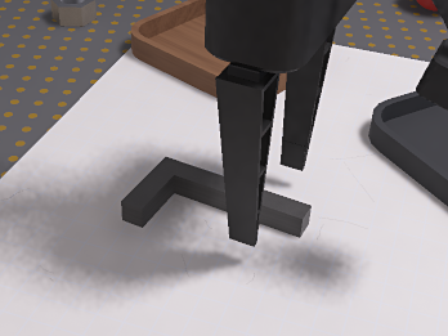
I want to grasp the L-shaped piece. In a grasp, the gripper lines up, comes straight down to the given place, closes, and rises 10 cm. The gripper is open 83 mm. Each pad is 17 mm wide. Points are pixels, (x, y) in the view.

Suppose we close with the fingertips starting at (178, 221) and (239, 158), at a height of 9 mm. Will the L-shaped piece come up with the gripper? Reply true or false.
true
